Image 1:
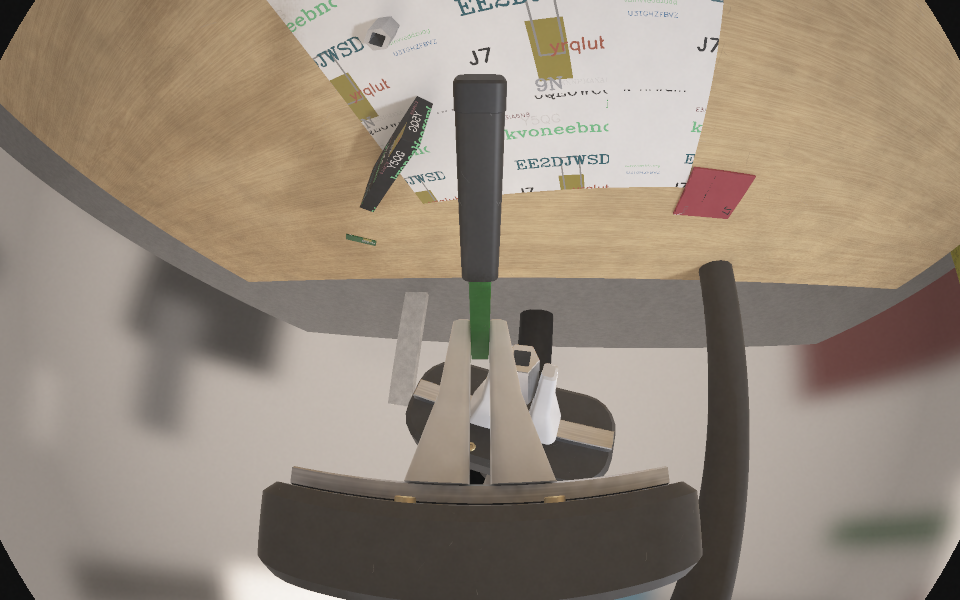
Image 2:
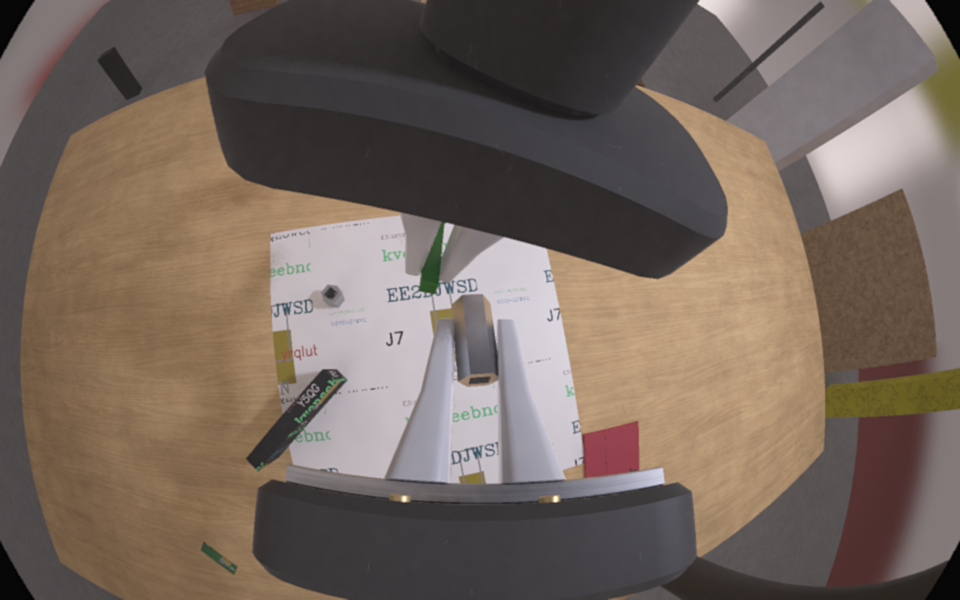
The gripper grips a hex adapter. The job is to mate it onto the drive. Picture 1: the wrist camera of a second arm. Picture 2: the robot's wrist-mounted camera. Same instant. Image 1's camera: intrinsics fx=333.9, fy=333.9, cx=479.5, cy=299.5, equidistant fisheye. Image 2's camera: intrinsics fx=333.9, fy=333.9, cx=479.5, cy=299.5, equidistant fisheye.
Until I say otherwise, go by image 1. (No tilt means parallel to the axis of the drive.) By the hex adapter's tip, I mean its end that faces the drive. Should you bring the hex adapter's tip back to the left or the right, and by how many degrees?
The right, 6°
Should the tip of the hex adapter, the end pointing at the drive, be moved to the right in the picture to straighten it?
Yes
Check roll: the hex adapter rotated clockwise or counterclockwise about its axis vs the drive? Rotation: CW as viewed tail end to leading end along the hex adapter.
Counterclockwise
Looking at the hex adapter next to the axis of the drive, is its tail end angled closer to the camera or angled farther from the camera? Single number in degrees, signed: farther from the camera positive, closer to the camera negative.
3
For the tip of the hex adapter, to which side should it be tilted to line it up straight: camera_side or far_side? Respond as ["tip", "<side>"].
["tip", "far_side"]
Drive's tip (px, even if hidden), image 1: [479, 353]
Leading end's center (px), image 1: [521, 358]
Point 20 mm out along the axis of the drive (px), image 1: [479, 379]
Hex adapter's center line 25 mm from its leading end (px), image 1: [522, 387]
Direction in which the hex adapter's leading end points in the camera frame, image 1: [-0.12, -0.66, -0.74]
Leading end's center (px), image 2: [470, 303]
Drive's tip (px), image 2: [428, 288]
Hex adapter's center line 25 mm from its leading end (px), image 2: [478, 368]
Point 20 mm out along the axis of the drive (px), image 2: [423, 337]
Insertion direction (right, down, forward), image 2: [-0.01, -0.81, 0.59]
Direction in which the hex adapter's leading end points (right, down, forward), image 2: [-0.11, -0.84, 0.53]
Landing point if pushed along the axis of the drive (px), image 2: [471, 296]
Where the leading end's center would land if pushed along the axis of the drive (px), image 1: [522, 353]
